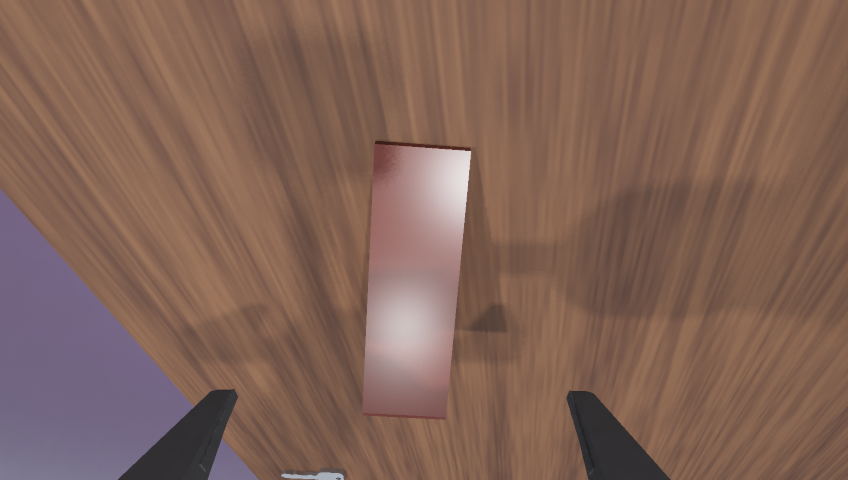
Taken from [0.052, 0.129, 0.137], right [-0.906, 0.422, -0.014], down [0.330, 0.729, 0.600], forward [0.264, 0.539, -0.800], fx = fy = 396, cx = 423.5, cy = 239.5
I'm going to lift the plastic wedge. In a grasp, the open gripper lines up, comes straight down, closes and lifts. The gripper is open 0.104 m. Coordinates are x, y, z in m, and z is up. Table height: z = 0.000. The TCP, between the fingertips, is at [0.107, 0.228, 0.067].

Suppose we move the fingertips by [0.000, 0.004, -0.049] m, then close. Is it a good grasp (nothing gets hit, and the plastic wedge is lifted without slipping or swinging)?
Yes

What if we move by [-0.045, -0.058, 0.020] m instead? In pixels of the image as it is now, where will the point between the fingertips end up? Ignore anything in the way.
[477, 257]

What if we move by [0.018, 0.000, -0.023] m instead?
[360, 349]

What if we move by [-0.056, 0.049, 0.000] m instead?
[610, 430]

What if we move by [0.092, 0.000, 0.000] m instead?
[182, 449]
